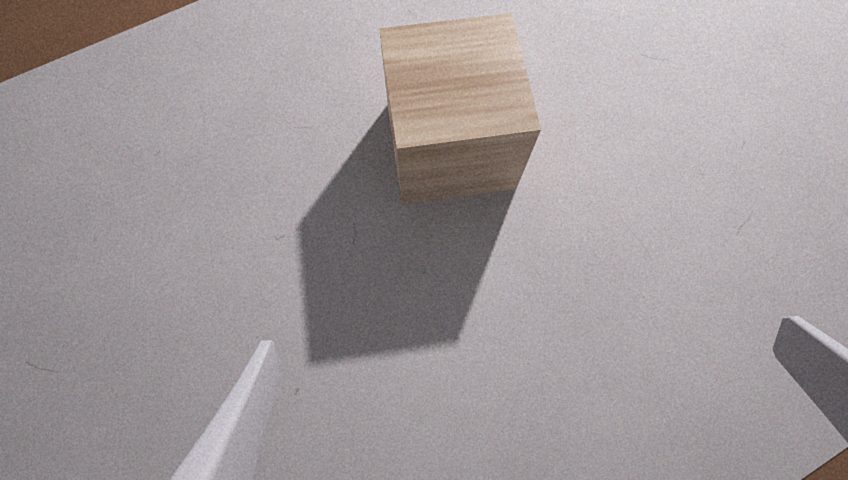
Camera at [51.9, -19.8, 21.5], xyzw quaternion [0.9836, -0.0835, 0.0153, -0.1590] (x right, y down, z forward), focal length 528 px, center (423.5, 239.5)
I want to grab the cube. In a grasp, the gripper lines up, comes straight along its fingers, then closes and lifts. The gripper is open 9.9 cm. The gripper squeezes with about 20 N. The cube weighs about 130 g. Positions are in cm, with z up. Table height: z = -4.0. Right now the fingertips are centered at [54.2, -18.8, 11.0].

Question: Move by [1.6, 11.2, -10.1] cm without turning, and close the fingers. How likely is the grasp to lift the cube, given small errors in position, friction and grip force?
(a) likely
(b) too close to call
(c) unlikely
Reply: a
